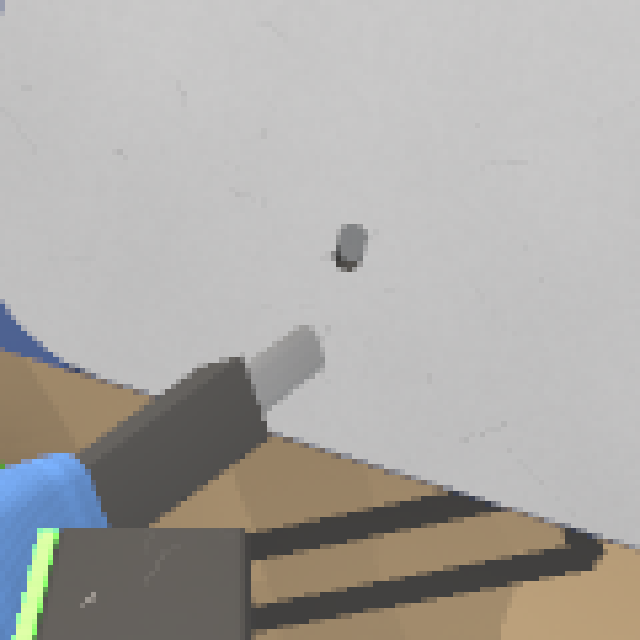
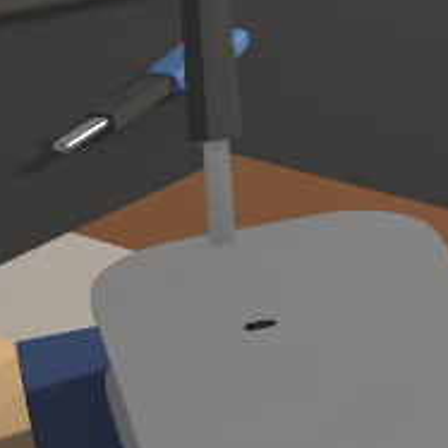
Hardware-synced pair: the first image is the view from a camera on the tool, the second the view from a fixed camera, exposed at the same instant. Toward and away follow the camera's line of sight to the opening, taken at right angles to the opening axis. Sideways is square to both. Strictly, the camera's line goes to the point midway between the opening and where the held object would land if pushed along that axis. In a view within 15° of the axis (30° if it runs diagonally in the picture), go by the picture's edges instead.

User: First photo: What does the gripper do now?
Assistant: Swing the grasped piece's back end 14° right and 4° to the far side, pivoting on its tip. Twist it 37° clockwise, as seen from its back end. Shift the grasped piece 3 mm to the near side. Then slide it straight in.

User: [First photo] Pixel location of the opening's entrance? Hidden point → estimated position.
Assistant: (350, 247)

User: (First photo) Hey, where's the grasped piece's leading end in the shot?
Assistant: (310, 347)

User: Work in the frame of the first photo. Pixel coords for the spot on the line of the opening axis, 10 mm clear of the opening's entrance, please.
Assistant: (326, 300)

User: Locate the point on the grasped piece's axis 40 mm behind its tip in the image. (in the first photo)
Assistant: (21, 556)

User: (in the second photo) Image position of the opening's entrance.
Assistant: (260, 324)

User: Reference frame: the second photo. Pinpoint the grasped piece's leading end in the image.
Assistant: (222, 243)

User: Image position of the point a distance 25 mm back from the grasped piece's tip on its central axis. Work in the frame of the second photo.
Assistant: (208, 41)

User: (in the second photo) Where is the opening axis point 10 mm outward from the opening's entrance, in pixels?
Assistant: (250, 253)

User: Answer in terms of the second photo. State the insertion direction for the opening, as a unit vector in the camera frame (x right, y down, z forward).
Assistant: [0.06, 0.90, 0.43]

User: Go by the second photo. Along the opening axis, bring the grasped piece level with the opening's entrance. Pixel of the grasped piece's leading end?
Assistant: (234, 329)

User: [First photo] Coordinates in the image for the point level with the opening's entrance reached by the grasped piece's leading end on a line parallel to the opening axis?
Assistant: (340, 282)
